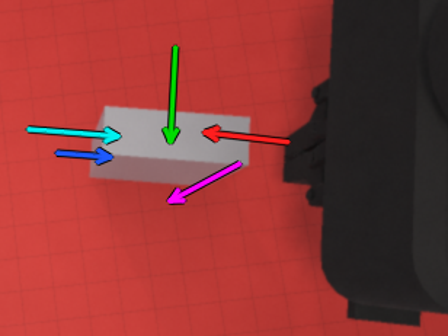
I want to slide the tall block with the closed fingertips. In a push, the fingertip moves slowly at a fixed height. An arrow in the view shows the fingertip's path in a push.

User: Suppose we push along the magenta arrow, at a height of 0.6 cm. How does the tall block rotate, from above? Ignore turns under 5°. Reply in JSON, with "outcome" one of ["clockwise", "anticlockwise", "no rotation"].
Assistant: {"outcome": "clockwise"}
